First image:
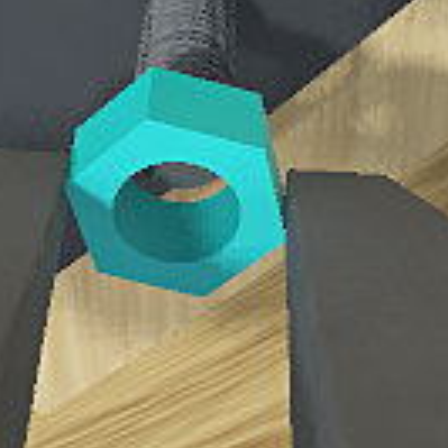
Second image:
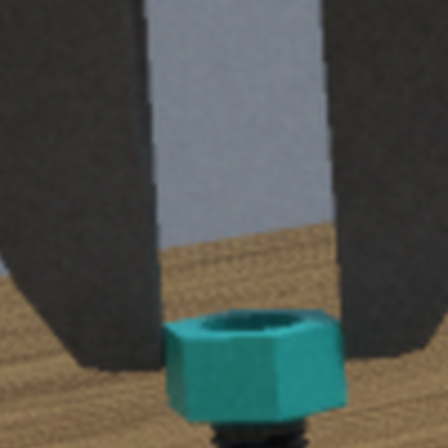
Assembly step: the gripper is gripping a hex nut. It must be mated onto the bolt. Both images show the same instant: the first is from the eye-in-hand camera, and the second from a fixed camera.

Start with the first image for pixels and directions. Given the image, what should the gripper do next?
It's lined up and straight, so push it straight on.
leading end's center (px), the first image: x=180, y=154
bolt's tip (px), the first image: x=180, y=146
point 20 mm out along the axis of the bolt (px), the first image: x=169, y=300
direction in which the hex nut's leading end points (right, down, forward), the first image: [0.05, -0.40, 0.92]
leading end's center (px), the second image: x=257, y=408
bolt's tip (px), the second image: x=258, y=419
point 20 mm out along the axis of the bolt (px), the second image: x=245, y=217
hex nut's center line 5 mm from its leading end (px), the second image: x=253, y=358
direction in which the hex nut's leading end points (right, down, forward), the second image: [0.06, 0.97, 0.23]
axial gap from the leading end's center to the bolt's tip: 1 mm
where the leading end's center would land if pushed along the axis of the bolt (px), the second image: x=257, y=419
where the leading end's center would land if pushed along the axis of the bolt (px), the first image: x=181, y=147
